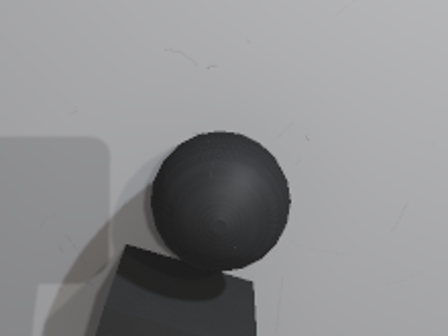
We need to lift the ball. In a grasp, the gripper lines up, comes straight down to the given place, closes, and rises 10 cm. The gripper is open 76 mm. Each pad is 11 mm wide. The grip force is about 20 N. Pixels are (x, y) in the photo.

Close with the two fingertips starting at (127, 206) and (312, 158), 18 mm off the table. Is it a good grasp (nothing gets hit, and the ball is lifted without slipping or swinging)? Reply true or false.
true
